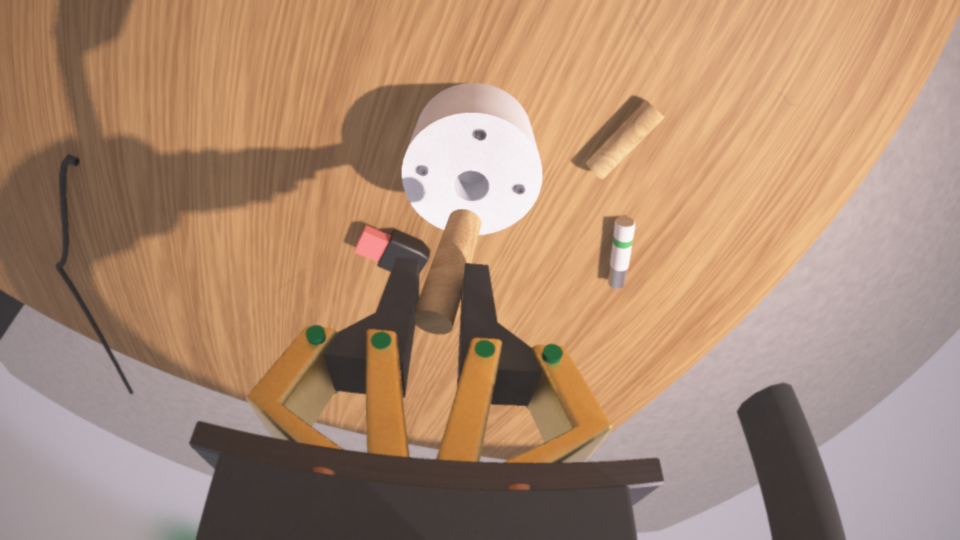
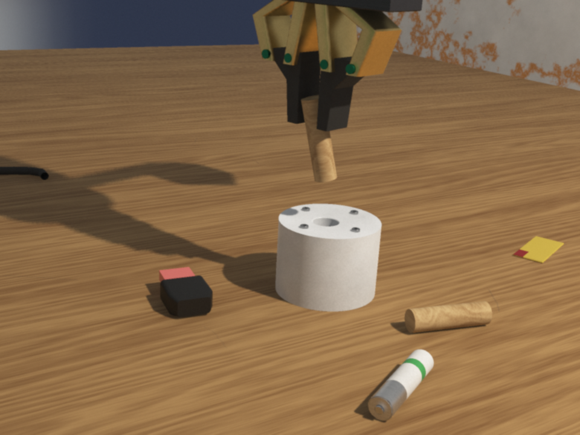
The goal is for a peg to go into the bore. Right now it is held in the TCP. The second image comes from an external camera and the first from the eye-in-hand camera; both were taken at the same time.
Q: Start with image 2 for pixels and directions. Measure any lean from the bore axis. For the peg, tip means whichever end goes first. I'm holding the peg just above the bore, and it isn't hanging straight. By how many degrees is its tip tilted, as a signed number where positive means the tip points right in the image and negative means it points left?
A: 12.7°

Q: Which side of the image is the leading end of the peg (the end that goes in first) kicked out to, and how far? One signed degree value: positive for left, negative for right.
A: -12.7°

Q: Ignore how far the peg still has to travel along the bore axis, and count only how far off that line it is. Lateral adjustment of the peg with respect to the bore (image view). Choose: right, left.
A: Right

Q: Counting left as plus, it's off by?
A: 1.5 mm
